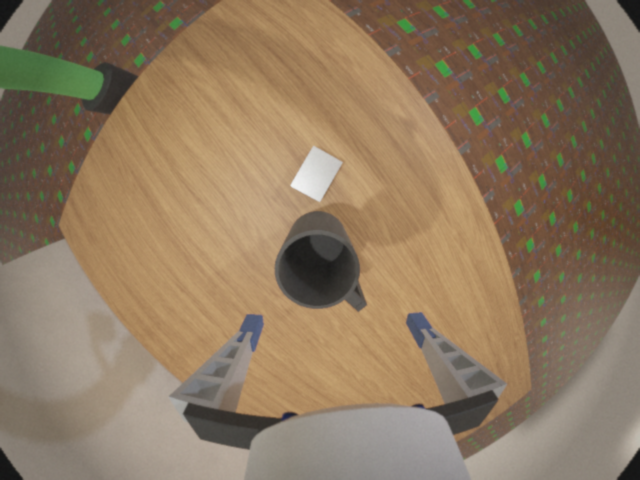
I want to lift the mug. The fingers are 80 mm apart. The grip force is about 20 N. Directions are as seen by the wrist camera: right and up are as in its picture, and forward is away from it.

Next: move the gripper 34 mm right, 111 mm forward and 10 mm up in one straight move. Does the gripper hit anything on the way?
No.
